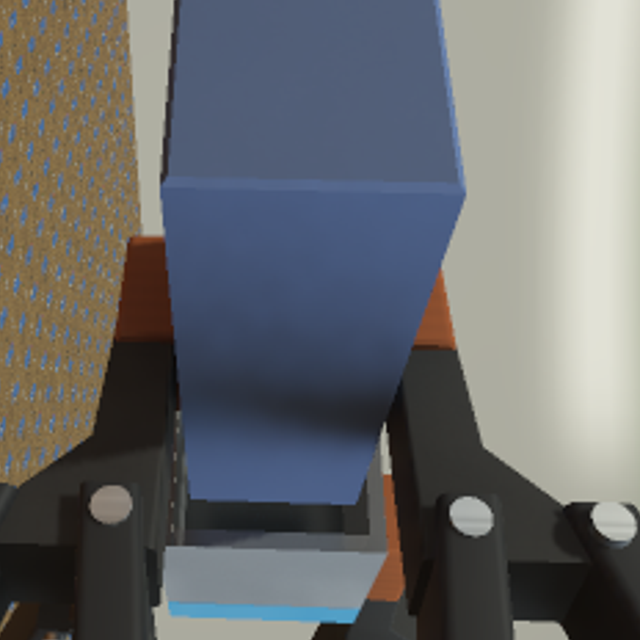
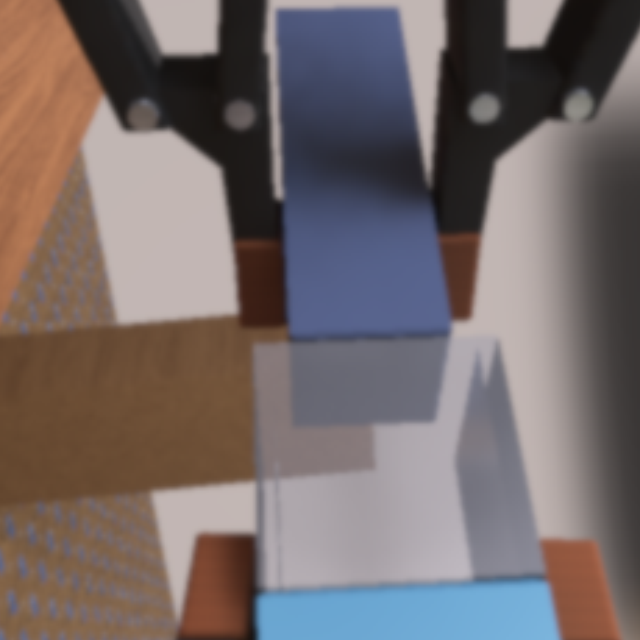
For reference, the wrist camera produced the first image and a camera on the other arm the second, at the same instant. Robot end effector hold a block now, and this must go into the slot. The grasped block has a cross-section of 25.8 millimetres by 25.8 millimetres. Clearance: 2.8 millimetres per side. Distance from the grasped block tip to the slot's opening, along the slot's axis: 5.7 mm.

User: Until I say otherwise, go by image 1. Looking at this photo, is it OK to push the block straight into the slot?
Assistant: Yes. It's lined up and straight, so slide it straight in.
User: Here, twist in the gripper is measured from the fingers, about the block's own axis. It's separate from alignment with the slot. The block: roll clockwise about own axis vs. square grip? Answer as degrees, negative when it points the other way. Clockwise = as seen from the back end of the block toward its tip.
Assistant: 0
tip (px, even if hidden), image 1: (272, 423)
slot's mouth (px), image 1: (271, 436)
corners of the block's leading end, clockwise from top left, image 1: (201, 352), (343, 356), (350, 501), (194, 496)
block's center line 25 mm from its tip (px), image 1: (279, 360)
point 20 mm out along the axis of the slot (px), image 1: (275, 388)
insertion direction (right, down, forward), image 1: [0.02, 0.59, 0.81]
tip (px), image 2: (367, 383)
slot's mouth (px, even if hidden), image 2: (370, 411)
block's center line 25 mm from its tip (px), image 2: (356, 273)
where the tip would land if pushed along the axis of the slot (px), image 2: (370, 411)
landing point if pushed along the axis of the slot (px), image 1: (271, 436)
